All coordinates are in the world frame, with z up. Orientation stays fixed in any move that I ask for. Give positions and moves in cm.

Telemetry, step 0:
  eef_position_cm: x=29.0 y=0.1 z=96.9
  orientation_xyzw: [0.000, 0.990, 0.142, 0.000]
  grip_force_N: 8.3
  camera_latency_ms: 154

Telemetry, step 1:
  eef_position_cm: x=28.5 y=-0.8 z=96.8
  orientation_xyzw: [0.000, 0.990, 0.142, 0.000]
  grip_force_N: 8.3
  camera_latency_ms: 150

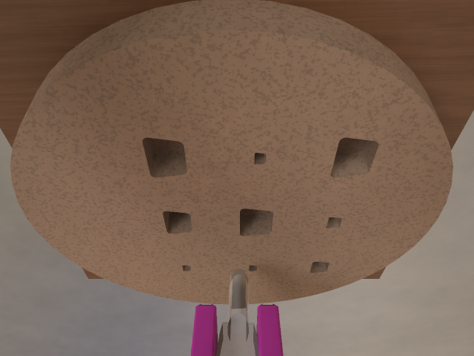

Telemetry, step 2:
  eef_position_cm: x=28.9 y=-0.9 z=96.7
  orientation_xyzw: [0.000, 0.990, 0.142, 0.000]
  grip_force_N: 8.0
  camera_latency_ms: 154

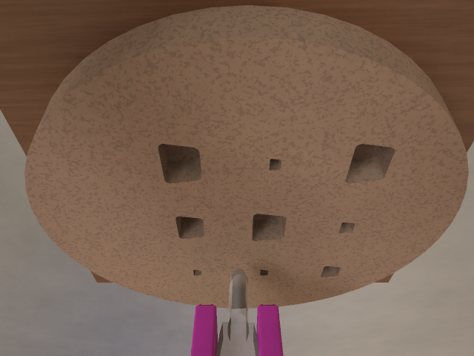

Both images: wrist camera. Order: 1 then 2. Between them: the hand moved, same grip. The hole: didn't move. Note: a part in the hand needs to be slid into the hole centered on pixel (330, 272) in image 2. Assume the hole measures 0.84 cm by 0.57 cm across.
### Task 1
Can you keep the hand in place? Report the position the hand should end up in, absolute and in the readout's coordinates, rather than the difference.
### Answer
x=28.9 y=-0.9 z=96.7
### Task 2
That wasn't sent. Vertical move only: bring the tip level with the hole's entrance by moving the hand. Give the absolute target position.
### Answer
x=28.9 y=-0.9 z=96.2
